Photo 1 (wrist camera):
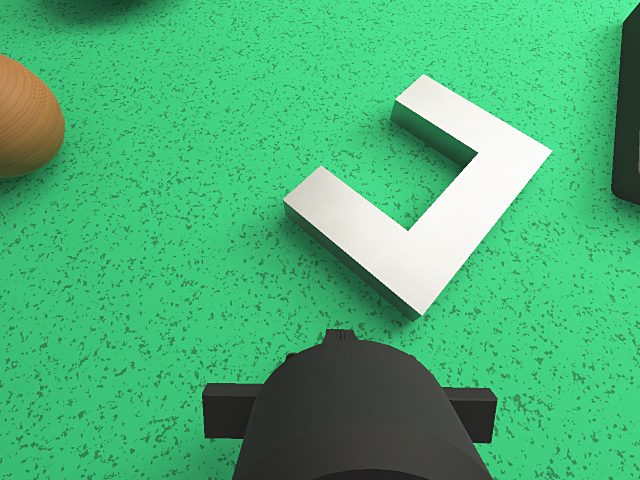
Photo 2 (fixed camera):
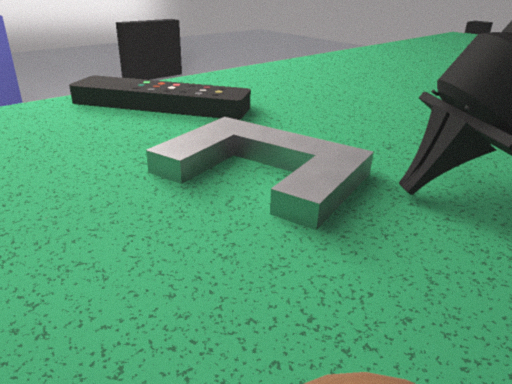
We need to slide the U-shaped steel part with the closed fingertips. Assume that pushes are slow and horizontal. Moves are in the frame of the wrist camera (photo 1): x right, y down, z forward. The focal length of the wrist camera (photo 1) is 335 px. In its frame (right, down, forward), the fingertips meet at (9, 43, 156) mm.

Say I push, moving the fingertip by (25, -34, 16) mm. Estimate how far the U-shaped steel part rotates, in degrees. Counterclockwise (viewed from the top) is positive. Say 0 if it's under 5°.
0

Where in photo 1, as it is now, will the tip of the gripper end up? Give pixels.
(387, 257)
